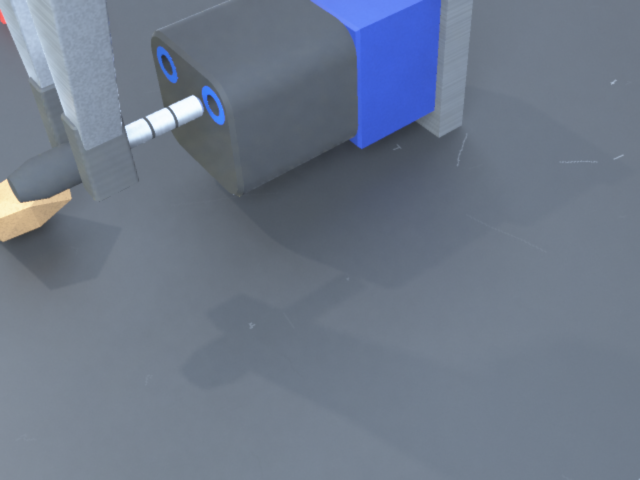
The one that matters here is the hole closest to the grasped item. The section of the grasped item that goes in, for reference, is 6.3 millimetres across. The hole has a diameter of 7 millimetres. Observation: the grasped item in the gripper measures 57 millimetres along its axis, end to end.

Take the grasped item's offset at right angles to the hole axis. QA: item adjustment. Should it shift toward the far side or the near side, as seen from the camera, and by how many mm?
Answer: Far side, 1.6 mm
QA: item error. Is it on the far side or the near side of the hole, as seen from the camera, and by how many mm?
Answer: Near side, 1.6 mm
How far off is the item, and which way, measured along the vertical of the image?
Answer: 1.9 mm toward the top
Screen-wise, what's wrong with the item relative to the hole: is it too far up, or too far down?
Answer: It's too far up on the screen.
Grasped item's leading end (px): (199, 104)
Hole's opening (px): (213, 105)
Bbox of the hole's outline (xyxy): [206, 94, 219, 116]
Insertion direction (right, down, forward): [0.80, -0.45, 0.39]
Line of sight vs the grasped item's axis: 69°
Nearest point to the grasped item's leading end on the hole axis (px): (200, 111)
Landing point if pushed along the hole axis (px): (212, 98)
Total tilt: 0°
